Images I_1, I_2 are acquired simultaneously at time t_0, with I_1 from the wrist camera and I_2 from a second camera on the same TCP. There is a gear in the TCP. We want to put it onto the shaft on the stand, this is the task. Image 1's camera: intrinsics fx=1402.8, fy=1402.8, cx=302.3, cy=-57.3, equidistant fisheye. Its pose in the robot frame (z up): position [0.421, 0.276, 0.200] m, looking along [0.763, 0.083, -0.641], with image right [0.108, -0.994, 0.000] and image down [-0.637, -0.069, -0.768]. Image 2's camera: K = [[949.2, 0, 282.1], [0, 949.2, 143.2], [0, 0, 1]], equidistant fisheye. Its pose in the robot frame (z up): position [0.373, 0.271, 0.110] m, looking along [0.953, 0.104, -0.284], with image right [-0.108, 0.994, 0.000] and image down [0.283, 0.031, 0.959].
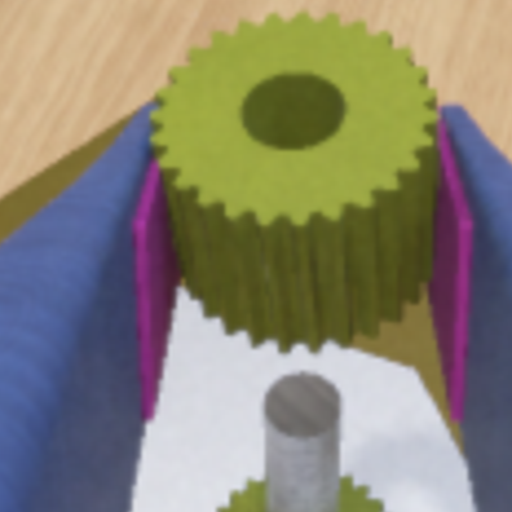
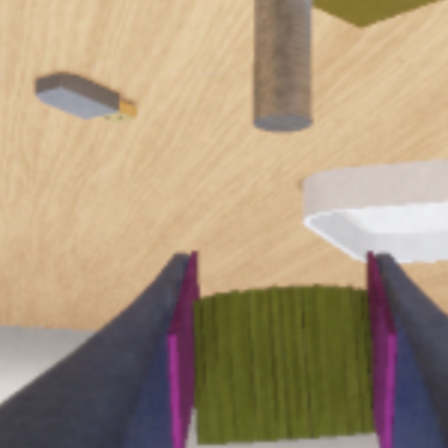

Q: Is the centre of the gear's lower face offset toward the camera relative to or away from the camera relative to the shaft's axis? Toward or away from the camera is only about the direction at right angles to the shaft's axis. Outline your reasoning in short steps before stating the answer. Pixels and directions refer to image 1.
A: Image 1: leading end at (308, 246), shaft at (302, 404)
Image 2: leading end at (278, 299), shaft at (282, 123)
Let g be the gap along the axis, d the offset away from image 1's camera, and s the offset to the right in image 1
s ≈ 0.5 mm
In image 1 it looks 15.1 mm out along the axis: 0.52 g + 0.85 d = 15.1
In image 2 it looks 24.3 mm out along the axis: 0.95 g + 0.3 d = 24.3
Solving: g = 24.8 mm, d = 2.6 mm
Answer: away
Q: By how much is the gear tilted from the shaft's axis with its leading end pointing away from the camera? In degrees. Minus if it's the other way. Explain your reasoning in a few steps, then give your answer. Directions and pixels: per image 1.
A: If it were straight, the gear would be seen about 38° from end-on
It's seen about 37° from end-on
Its tail end leans 38 - 37 = 1° toward the camera, so its leading end points away from the camera
Answer: 1
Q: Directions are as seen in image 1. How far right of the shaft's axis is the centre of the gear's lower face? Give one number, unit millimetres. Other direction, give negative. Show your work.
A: Leading end at (308, 246), shaft at (302, 404)
Gap along the axis ≈ 24.6 mm
Pushed straight on, it lands at (307, 383)
Its miss has a component of 5.0 px right
Scale that way ≈ 9.25 px/mm
Offset = 5.0 / 9.25 = 0.5 mm
Answer: 0.5
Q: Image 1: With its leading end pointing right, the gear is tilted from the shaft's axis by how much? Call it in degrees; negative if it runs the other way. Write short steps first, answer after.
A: Leading end at (308, 246)
10 mm back along its center line: (301, 180)
If it were straight, that would be at (308, 179)
The difference has a component of 7.6 px left
At about 11.1 px/mm, that's 7.6 / 11.1 = 0.7 mm
Its tail end leans asin(0.7 / 10) = 4° that way, so its leading end points right
Answer: 4
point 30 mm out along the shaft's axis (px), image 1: (302, 234)
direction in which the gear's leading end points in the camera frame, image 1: [0.07, 0.75, 0.65]
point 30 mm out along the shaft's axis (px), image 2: (282, 336)
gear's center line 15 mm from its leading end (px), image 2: (286, 407)
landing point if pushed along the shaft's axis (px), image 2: (278, 129)
